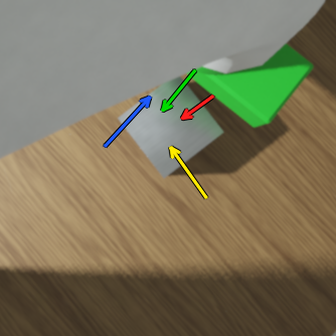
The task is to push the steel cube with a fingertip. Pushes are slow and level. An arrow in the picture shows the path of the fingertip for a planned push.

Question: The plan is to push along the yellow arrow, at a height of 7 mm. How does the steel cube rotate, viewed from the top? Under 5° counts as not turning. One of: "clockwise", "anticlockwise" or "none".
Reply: clockwise

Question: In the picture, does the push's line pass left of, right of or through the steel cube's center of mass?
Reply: Left of it

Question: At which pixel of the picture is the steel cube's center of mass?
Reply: (169, 127)

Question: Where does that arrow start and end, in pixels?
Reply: From (206, 197) to (171, 148)
